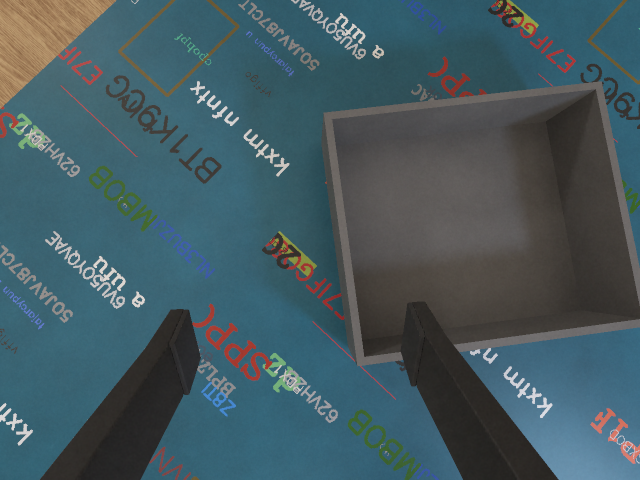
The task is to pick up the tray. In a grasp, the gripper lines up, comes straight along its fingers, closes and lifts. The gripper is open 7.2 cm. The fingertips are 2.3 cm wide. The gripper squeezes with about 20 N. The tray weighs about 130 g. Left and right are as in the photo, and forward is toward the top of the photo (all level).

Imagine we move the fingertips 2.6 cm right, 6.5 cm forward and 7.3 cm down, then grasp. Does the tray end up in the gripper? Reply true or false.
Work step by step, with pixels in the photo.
Open fingertips: [287, 194] and [414, 191]
Their height above the table: 2.6 cm
Way in: clear.
The fingers overlap it by 3.0 cm from their tips.
Width at the pads: 0.5 cm
Once gripped, the pads press on it head-on.
Weight: about 130 g
Center of mass: [461, 225]
The pads can hold that.
Answer: true
